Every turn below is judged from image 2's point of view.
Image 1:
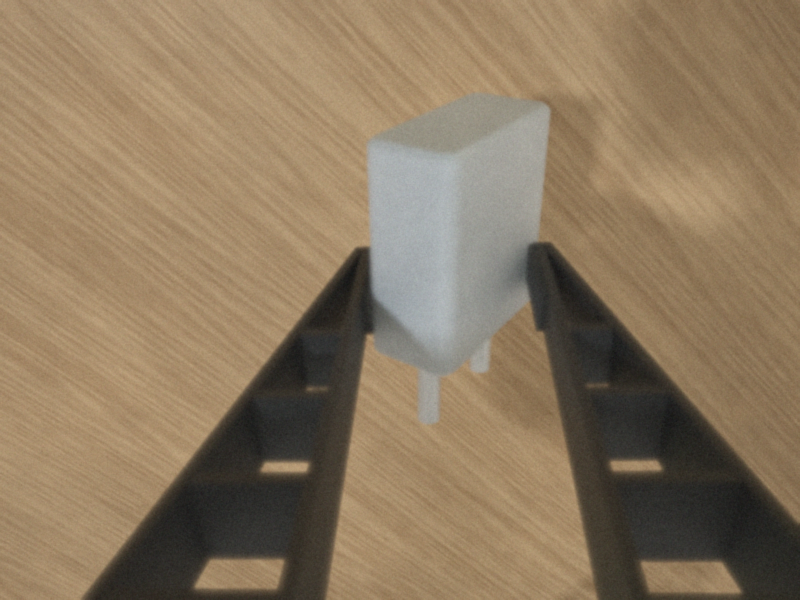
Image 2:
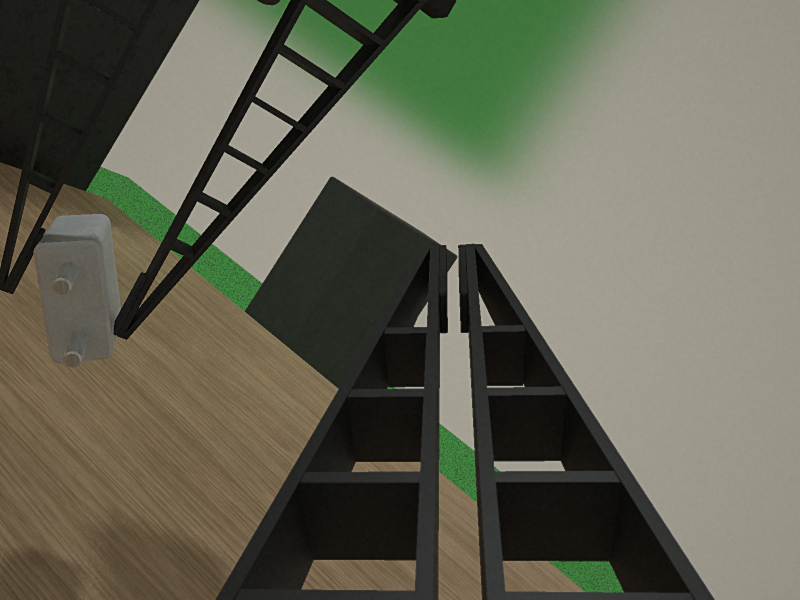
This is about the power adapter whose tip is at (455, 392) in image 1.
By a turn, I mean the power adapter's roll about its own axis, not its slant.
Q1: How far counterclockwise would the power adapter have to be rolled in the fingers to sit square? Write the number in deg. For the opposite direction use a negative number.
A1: -31
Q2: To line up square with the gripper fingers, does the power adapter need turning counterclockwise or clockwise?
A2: Clockwise
